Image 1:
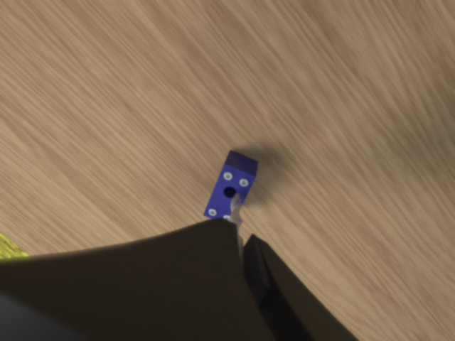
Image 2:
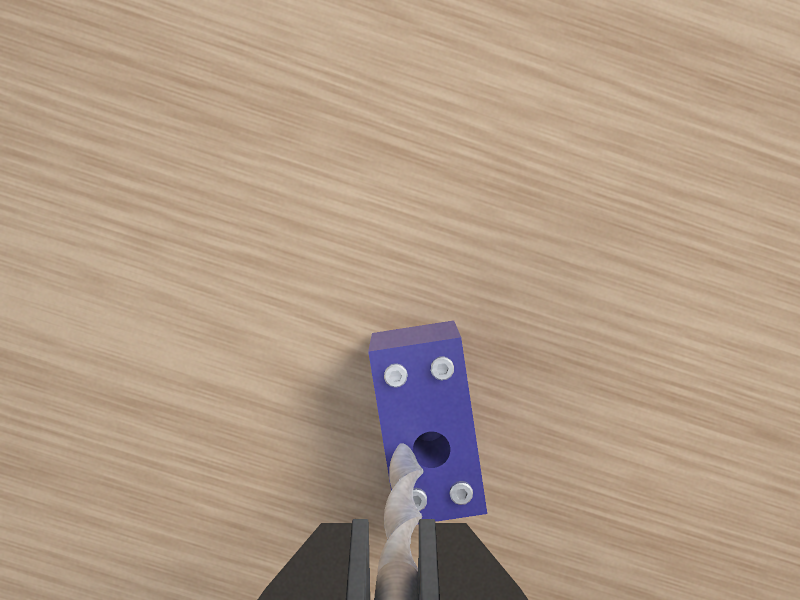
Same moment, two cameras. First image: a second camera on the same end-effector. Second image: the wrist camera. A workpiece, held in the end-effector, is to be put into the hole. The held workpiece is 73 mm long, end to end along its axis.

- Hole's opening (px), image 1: (230, 192)
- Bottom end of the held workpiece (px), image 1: (237, 198)
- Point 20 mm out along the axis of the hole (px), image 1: (223, 212)
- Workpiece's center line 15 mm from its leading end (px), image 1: (236, 211)
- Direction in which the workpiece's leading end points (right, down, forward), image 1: [0.06, -0.33, 0.94]
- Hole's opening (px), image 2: (431, 449)
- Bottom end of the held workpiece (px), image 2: (407, 457)
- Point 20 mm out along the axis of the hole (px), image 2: (435, 485)
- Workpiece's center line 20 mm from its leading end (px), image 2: (403, 509)
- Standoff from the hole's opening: 2.8 mm
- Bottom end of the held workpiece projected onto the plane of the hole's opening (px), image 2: (407, 452)
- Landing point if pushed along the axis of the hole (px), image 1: (238, 195)
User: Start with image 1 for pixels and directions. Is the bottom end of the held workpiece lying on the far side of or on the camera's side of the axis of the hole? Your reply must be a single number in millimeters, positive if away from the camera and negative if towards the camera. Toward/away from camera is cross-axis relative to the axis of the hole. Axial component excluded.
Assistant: 0.8
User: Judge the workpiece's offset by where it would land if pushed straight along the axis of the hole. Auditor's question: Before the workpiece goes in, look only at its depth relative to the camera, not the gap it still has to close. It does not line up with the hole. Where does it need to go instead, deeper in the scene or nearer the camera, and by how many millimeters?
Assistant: Nearer the camera, 0.8 mm
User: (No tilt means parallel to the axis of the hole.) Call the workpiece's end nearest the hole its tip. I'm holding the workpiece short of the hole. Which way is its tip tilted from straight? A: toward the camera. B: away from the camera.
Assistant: B
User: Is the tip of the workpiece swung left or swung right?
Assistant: It's swung left.
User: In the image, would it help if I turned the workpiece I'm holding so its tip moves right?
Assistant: Yes
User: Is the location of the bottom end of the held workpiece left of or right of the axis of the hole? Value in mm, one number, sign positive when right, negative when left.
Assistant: 4.9
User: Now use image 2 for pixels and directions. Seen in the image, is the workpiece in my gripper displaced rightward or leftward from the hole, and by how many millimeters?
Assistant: Leftward, 4.9 mm
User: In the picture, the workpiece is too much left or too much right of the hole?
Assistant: Too much left
